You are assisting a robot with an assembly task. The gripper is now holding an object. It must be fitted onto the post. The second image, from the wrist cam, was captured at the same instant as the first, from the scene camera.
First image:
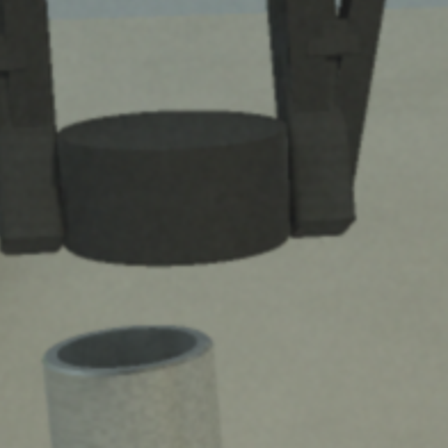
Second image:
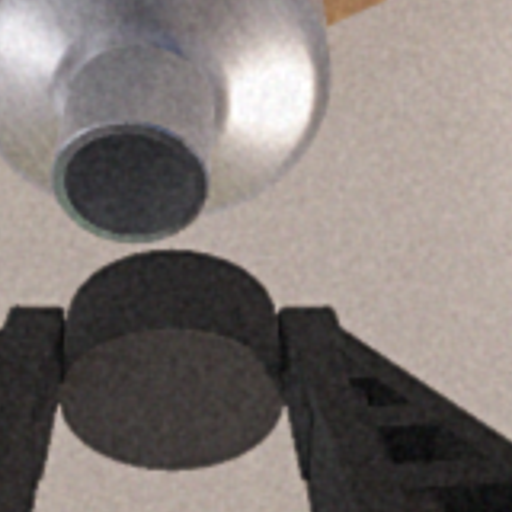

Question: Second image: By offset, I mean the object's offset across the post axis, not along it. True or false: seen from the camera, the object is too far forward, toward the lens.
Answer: False
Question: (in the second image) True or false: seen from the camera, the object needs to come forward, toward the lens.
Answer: True
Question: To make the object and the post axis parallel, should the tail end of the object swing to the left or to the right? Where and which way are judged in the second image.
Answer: Left
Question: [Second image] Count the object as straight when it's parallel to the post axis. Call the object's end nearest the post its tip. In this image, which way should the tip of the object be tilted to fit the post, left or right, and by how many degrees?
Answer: Right, 3 degrees
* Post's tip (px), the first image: (127, 347)
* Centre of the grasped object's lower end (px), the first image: (176, 241)
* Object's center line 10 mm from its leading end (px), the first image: (172, 141)
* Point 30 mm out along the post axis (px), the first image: (97, 60)
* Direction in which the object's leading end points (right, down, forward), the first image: [0.03, 0.97, 0.25]
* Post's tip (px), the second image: (129, 186)
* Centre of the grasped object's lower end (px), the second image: (171, 324)
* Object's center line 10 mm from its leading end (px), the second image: (171, 395)
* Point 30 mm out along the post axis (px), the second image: (101, 395)
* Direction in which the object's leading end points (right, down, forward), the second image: [0.00, -0.55, 0.84]
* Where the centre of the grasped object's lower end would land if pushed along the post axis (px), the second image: (178, 245)
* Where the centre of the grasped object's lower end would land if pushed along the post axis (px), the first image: (188, 362)
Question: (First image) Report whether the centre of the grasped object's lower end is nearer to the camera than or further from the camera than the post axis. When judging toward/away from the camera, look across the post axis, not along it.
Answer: Nearer
